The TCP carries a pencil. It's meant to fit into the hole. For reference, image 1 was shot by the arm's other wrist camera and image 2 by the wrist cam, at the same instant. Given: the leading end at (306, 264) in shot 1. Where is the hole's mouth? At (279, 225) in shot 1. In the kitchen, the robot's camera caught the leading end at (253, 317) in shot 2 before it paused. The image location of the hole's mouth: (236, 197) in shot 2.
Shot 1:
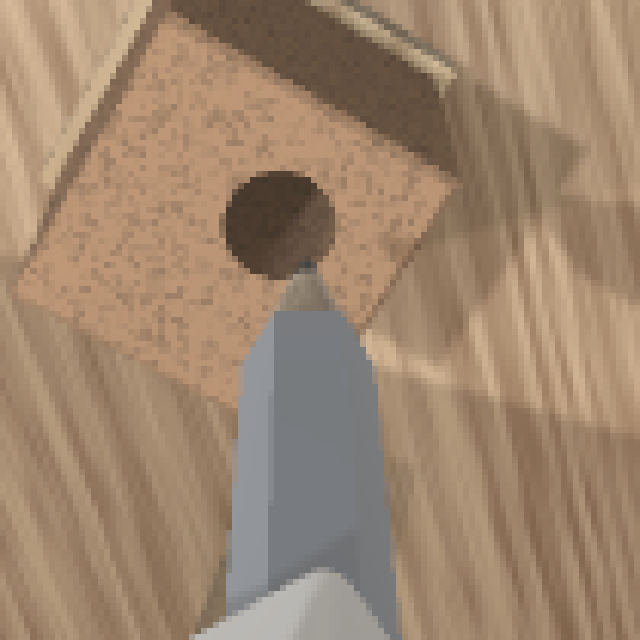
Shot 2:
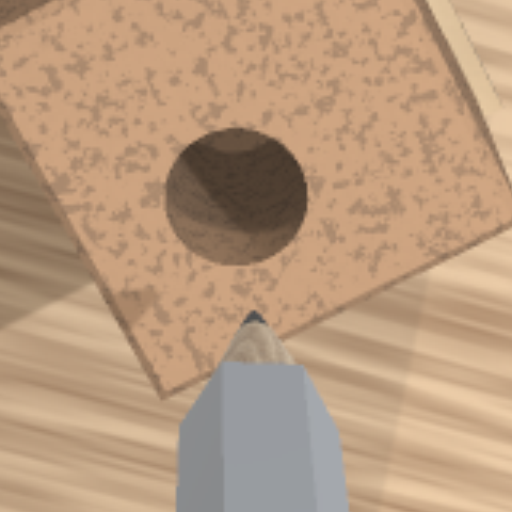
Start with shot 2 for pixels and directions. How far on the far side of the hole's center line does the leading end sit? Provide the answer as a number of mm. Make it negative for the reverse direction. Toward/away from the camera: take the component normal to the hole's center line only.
3.8

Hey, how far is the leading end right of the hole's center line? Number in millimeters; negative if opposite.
1.0

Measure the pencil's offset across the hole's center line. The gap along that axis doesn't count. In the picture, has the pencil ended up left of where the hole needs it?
No
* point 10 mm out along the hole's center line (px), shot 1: (279, 259)
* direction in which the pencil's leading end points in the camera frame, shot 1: [0.02, -0.45, 0.89]
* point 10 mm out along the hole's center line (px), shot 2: (237, 233)
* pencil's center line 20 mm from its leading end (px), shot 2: (258, 412)
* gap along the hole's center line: 19.3 mm
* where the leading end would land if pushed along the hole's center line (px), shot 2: (250, 241)
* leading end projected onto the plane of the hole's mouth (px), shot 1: (305, 197)
